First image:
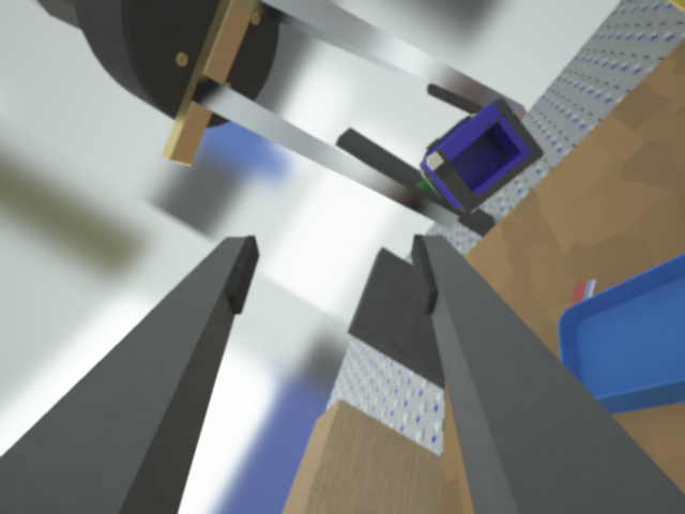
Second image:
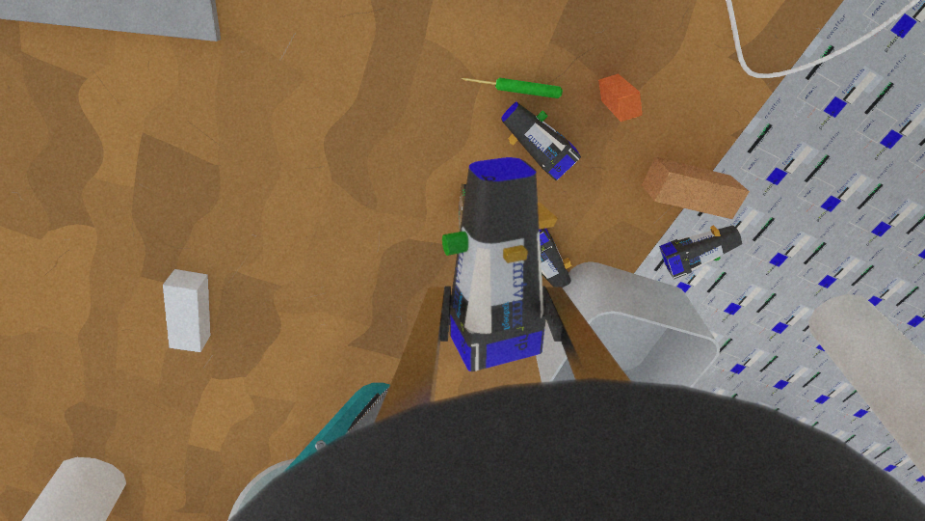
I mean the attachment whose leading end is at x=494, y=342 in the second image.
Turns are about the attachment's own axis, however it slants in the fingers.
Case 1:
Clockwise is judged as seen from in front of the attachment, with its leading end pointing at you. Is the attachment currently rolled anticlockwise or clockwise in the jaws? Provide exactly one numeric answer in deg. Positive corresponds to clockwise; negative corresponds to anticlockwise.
20
